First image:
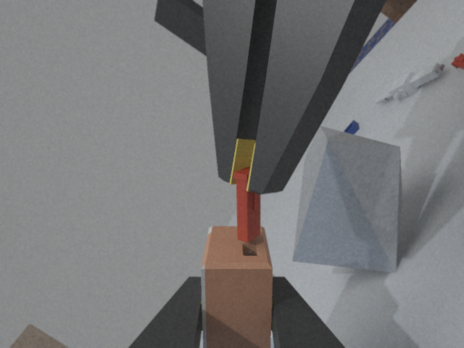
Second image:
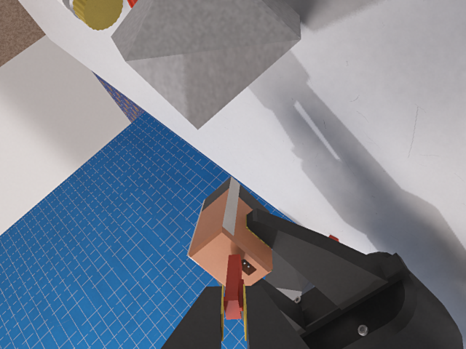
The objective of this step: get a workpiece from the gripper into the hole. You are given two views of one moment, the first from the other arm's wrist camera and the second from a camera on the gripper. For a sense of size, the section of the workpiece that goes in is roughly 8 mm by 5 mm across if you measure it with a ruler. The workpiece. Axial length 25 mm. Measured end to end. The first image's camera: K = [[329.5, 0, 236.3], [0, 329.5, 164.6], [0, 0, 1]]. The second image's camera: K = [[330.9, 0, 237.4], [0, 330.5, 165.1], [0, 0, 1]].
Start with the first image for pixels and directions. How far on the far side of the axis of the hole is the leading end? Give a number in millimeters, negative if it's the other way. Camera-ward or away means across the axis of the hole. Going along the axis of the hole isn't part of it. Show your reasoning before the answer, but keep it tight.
The first image: leading end at (249, 237), hole at (250, 249)
The second image: leading end at (235, 261), hole at (246, 267)
Let g be the gap along the axis, d the offset away from the first image's camera, and s the offset to the right in the first image
s ≈ -0.5 mm
In the first image it looks 4.4 mm out along the axis: 0.89 g + 0.46 d = 4.4
In the second image it looks -2.2 mm out along the axis: 0.65 g - 0.54 d - 0.53 s = -2.2
Solving: g = 1.6 mm, d = 6.5 mm
=> 6.5

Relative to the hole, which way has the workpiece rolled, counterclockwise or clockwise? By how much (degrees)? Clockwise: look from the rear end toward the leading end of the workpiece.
clockwise, 38 degrees

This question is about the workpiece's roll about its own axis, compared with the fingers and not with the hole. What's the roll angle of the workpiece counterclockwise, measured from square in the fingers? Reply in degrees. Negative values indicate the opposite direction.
7

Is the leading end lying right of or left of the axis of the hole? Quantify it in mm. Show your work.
Leading end at (249, 237), hole at (250, 249)
Gap along the axis ≈ 1.6 mm
Pushed straight in, it lands at (248, 241)
Its miss has a component of 1.4 px left
Scale that way ≈ 2.85 px/mm
Offset = 1.4 / 2.85 = 0.5 mm
=> left, 0.5 mm

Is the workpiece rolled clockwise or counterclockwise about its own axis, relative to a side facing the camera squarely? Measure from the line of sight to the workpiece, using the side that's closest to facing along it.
clockwise

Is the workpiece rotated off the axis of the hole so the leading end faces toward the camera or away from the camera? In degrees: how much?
away, 3 degrees

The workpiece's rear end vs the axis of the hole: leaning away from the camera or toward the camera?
toward
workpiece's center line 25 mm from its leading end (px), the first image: (248, 170)
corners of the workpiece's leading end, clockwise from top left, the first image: (236, 239), (249, 231), (260, 234), (248, 243)
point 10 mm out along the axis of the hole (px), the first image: (250, 222)
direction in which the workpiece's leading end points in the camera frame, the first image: [0.02, 0.96, 0.27]
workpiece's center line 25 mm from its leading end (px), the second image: (232, 309)
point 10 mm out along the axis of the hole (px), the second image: (245, 284)
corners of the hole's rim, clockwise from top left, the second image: (235, 264), (244, 258), (257, 269), (248, 275)
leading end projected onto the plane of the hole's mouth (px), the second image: (235, 258)
